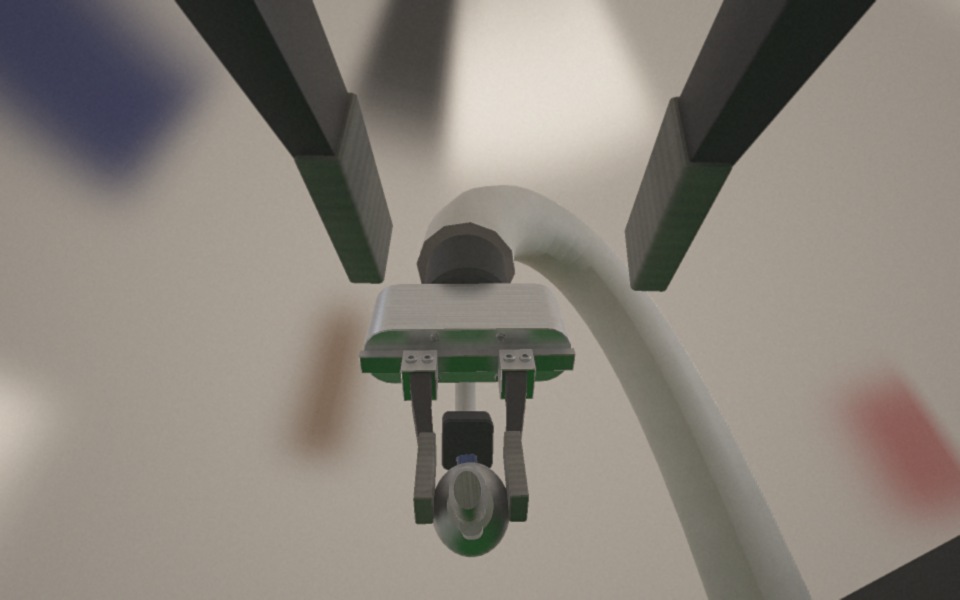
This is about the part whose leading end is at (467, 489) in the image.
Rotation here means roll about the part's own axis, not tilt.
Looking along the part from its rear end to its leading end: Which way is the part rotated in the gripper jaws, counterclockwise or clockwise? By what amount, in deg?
clockwise, 4.3°
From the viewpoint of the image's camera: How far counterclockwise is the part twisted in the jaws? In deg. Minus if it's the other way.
4.3
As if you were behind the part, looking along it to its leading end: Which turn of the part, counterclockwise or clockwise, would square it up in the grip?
counterclockwise
